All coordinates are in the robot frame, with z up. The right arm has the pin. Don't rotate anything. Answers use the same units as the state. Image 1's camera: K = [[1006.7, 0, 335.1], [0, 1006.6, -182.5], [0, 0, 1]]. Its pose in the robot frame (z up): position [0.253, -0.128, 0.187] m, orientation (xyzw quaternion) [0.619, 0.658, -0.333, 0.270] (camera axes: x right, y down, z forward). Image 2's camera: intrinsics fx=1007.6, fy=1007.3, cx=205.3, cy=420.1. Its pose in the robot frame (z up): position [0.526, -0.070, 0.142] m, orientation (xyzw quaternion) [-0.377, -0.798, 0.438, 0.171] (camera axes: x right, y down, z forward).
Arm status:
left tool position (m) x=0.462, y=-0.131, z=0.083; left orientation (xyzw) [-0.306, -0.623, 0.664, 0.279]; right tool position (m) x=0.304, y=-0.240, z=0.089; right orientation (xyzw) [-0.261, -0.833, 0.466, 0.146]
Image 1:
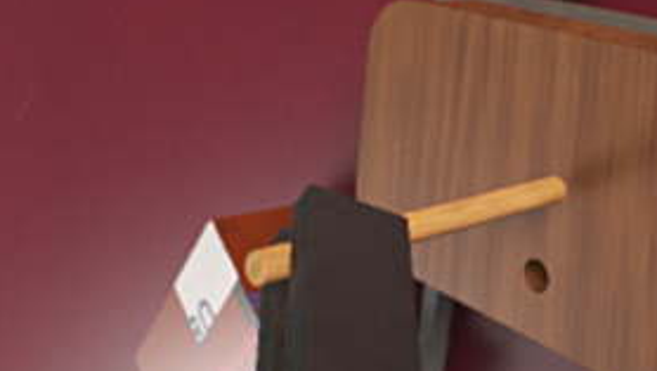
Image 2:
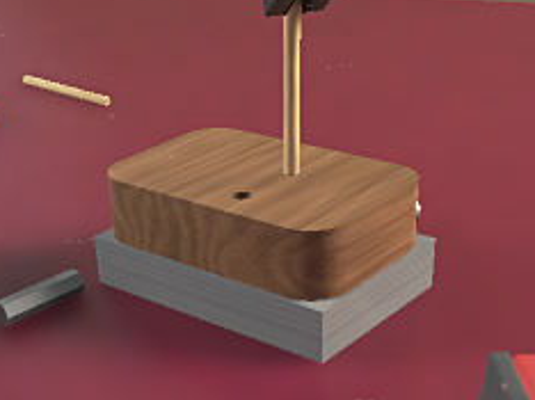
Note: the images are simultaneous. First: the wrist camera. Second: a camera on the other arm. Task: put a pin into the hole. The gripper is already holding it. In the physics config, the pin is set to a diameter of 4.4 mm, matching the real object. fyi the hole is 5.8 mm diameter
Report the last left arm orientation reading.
[-0.306, -0.623, 0.664, 0.279]
